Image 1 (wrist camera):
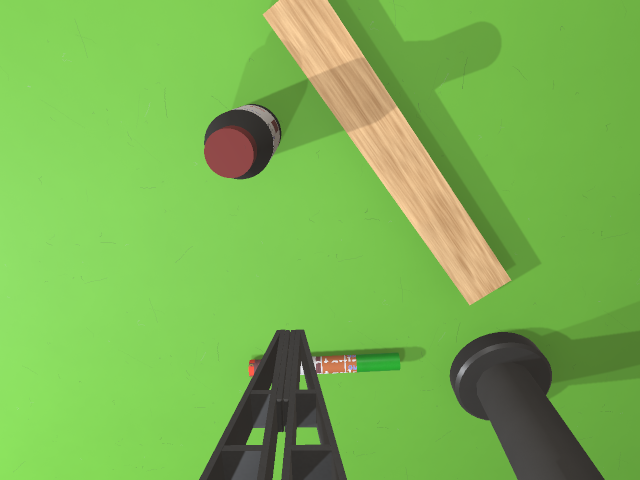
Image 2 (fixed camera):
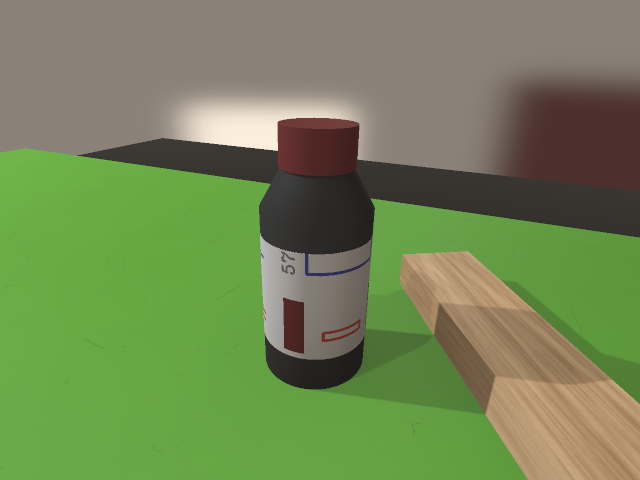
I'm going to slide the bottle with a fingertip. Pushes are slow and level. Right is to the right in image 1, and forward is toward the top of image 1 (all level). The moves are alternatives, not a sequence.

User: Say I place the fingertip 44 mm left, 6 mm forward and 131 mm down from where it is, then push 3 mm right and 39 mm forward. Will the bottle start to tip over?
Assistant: Yes

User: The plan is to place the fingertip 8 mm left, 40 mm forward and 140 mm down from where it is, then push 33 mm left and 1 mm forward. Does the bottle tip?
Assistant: Yes

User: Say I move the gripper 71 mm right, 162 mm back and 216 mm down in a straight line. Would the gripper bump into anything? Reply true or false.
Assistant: true

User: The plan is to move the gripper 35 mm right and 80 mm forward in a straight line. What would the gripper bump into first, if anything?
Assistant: Nothing

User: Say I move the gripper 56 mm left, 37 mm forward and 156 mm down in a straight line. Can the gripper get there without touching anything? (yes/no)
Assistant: no
